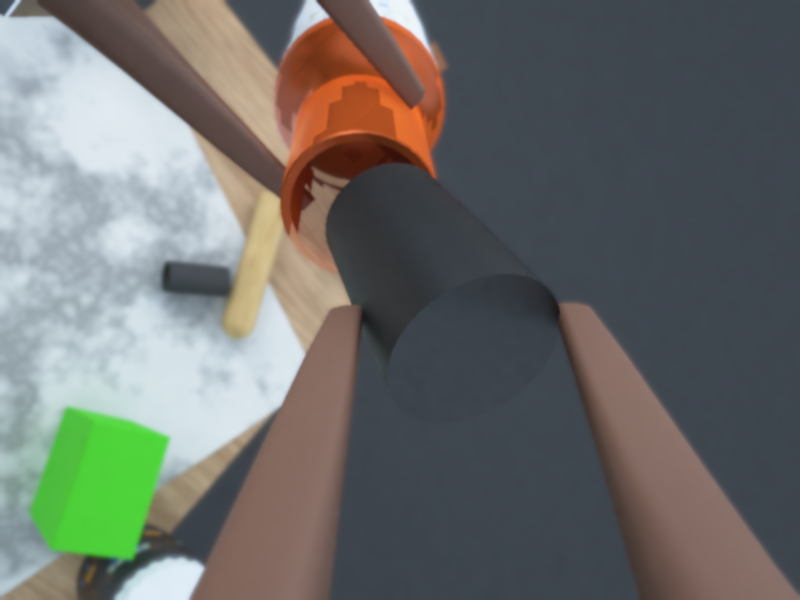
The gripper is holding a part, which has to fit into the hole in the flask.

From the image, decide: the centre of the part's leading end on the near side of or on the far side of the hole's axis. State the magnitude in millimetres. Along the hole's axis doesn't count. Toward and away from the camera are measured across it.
0.6 mm to the far side
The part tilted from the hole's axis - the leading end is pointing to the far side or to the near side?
near side
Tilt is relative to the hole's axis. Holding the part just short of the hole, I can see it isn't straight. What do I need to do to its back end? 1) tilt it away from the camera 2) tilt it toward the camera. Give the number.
2
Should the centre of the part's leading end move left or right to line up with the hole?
left
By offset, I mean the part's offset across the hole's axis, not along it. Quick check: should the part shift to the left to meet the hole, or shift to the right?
It should shift to the left.
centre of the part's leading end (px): x=386, y=221
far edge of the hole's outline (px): x=364, y=270
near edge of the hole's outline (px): x=356, y=141
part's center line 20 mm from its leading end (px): x=425, y=278
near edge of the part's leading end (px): x=386, y=163
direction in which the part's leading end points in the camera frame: [-0.35, -0.58, 0.73]
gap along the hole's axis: 5.0 mm
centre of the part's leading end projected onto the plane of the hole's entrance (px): x=385, y=210
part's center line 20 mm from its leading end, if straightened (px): x=390, y=271
